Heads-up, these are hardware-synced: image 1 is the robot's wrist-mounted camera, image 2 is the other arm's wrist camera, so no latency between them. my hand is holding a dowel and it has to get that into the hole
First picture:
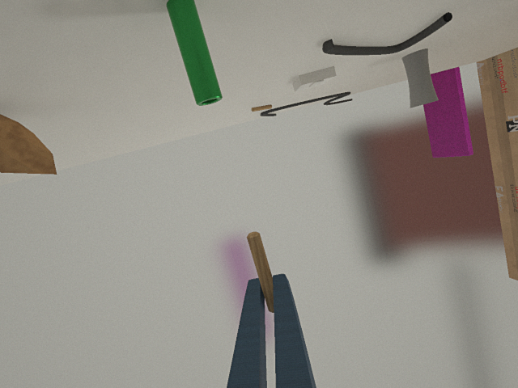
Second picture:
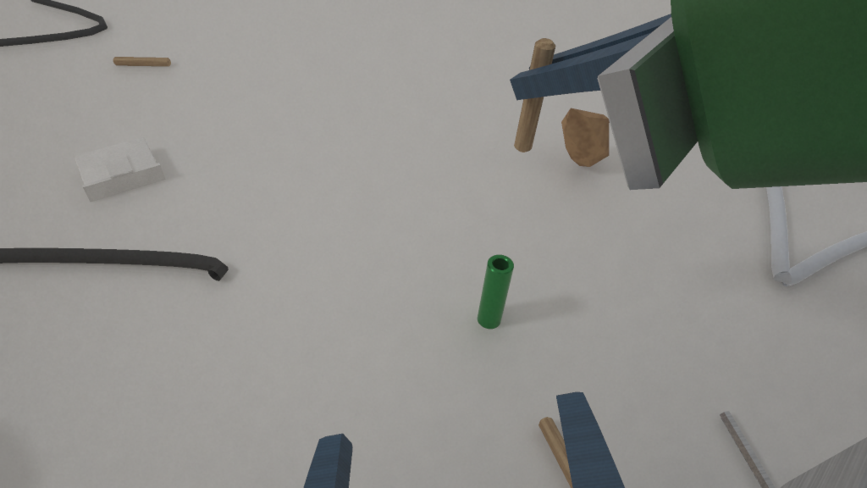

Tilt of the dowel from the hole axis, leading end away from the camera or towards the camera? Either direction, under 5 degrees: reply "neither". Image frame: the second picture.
neither
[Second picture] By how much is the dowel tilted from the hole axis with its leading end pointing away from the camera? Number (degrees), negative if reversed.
0.2
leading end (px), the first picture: [252, 233]
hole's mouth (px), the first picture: [209, 101]
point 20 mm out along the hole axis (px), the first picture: [225, 155]
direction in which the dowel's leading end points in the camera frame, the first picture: [-0.27, -0.95, -0.14]
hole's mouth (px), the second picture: [500, 263]
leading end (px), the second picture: [522, 148]
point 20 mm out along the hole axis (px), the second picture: [509, 223]
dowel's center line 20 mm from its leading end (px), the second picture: [535, 88]
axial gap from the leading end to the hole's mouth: 5.15 cm
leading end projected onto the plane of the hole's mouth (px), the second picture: [498, 265]
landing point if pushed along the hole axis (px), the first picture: [213, 100]
